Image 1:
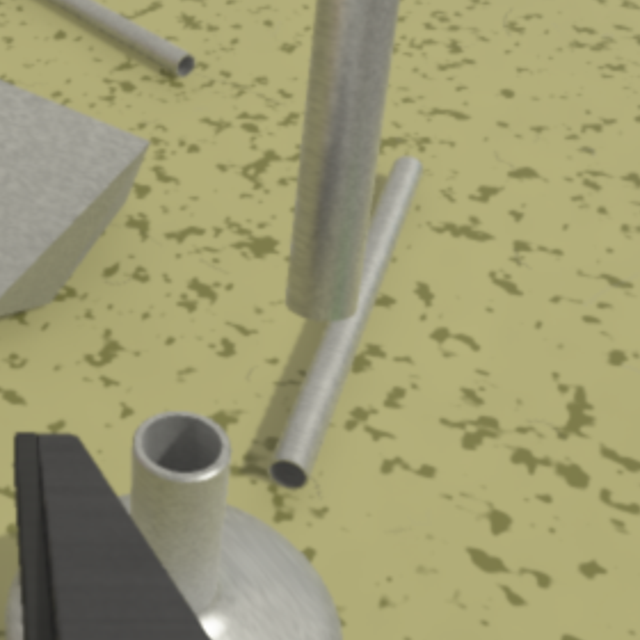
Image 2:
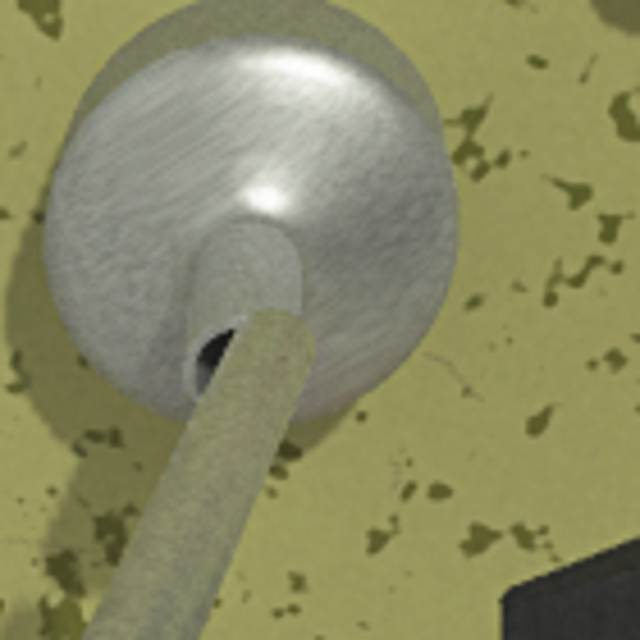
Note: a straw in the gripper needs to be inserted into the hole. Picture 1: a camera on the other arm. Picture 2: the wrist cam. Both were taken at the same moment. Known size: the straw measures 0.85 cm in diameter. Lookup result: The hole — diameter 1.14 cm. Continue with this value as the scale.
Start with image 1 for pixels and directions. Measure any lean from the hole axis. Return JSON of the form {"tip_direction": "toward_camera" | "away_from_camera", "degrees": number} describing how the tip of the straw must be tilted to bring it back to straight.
{"tip_direction": "away_from_camera", "degrees": 10}
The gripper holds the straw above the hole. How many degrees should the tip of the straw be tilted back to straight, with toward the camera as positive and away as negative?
-10°
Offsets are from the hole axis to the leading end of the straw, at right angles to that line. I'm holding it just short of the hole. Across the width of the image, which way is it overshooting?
To the right.
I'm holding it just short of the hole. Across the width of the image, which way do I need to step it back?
To the left.
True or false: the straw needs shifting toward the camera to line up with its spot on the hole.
False
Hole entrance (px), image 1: (181, 443)
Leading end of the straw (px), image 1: (320, 304)
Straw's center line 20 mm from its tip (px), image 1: (339, 152)
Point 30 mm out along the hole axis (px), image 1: (192, 276)
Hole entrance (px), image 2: (242, 373)
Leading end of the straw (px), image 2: (273, 348)
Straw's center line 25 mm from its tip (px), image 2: (224, 455)
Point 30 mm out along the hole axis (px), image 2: (237, 492)
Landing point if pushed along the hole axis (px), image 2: (274, 246)
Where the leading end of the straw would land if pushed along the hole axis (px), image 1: (295, 463)
